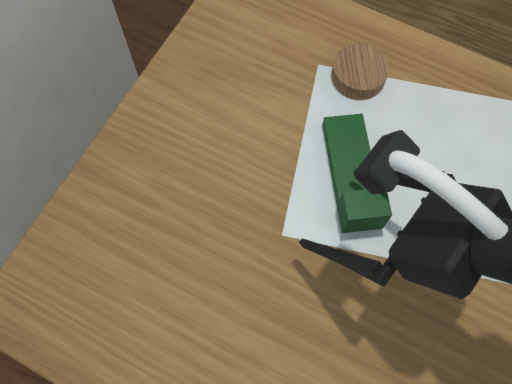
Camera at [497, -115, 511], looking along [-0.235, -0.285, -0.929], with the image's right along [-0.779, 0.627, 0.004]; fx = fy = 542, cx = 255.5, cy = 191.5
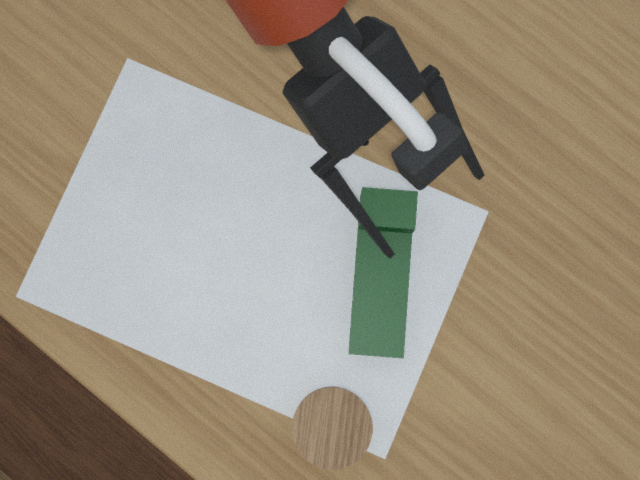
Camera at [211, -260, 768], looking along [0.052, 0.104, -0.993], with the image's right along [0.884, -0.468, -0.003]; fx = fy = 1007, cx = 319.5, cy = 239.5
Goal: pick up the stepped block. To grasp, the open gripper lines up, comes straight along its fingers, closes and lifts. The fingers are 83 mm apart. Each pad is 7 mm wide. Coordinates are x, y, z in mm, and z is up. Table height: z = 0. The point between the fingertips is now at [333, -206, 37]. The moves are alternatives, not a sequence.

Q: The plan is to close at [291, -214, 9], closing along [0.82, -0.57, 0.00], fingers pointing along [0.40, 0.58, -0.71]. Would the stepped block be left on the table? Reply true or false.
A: false

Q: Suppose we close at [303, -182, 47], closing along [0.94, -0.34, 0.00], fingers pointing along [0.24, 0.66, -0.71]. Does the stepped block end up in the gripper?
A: No

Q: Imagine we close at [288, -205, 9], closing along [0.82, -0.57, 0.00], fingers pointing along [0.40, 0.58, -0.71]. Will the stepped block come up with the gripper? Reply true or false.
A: true

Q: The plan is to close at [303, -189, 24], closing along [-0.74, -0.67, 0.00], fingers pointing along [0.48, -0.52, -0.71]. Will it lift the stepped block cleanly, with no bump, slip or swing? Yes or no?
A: Yes

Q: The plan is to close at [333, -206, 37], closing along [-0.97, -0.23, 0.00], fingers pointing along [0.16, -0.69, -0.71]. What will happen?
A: It slips out of the fingers as they lift.

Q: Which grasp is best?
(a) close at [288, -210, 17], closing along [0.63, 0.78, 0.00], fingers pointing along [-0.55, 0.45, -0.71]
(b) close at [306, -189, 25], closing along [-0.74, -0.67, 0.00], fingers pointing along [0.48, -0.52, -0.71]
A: (b)
